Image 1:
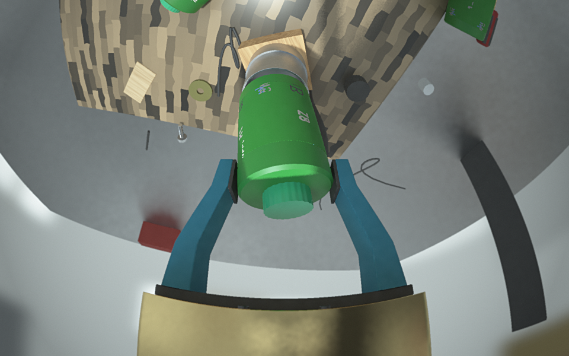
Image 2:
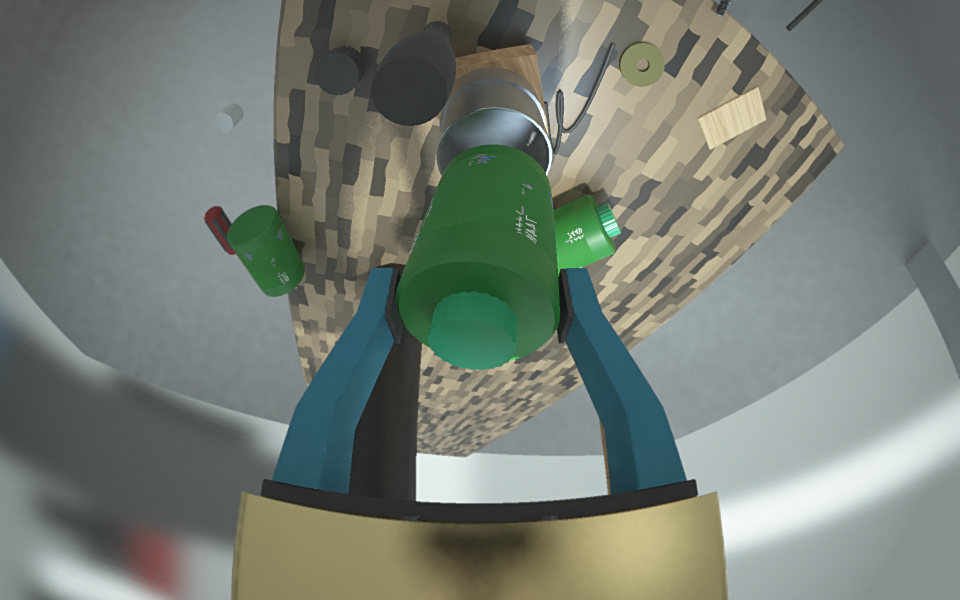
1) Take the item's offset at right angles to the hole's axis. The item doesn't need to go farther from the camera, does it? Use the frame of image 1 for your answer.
Yes, it does.
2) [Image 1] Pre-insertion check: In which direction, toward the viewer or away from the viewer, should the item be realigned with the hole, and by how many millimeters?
Away from the viewer, 9.7 mm
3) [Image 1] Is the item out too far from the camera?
No
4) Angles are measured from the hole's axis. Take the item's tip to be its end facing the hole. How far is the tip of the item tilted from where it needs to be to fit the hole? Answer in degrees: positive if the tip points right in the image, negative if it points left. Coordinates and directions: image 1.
-7°
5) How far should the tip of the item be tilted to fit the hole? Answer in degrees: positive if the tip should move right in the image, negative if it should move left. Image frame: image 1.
+7°
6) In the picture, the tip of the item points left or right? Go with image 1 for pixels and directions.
left
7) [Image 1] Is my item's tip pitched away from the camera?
No.
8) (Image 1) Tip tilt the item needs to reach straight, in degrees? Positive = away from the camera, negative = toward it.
+6°
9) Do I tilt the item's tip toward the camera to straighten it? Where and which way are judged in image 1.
No.
